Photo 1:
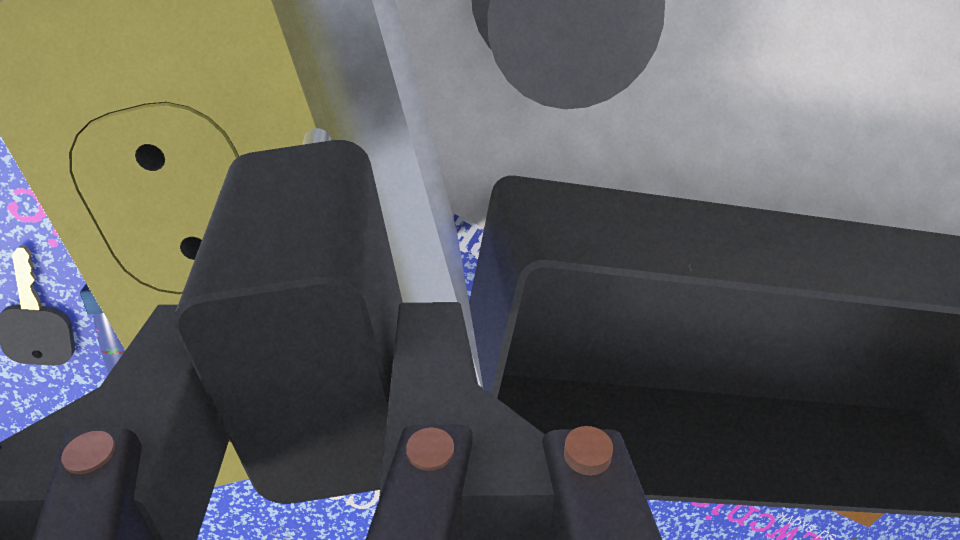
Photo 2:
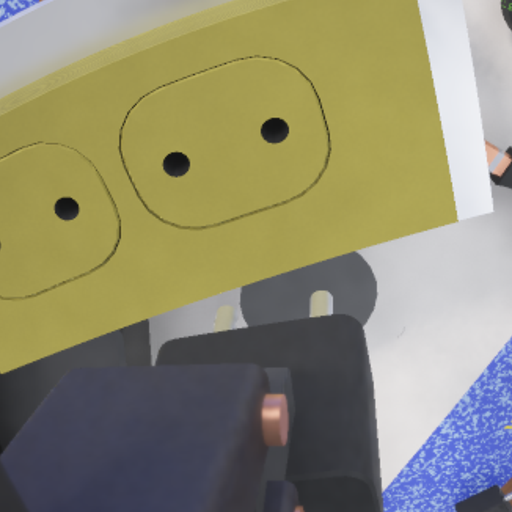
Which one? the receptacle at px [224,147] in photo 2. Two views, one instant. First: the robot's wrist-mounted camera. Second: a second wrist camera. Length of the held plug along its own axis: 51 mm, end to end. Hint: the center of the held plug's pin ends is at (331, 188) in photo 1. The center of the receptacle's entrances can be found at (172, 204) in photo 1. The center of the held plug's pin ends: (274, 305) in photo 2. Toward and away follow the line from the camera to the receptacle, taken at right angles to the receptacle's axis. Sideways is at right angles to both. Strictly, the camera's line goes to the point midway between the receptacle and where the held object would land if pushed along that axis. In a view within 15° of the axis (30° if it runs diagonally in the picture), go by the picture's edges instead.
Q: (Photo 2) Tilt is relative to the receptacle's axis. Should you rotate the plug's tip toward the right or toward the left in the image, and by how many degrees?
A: Toward the left, 7°
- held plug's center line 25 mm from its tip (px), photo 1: (320, 273)
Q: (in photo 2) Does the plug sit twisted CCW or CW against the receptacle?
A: It sits twisted 5° CW.
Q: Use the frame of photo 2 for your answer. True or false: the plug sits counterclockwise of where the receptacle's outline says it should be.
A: False.
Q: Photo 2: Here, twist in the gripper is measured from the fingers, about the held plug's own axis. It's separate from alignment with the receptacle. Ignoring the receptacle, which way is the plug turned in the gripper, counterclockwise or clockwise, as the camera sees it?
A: It's turned counterclockwise in the gripper.
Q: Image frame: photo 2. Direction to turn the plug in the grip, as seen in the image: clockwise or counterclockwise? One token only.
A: clockwise
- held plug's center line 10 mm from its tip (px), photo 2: (270, 337)
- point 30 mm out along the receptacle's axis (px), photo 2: (220, 223)
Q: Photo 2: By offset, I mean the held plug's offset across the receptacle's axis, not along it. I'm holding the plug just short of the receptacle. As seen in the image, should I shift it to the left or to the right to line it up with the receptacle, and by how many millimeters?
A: To the left, 8 mm
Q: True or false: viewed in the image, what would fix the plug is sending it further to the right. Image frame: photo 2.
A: False
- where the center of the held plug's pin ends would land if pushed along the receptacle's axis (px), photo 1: (335, 169)
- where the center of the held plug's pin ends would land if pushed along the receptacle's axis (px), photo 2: (271, 280)
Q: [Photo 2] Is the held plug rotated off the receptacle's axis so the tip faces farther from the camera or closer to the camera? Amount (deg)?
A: 1° closer
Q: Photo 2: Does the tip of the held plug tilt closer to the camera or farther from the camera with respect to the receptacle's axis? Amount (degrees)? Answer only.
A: 1° closer
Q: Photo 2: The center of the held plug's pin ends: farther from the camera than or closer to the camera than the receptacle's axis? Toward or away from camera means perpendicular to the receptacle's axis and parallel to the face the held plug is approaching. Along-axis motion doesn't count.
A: farther
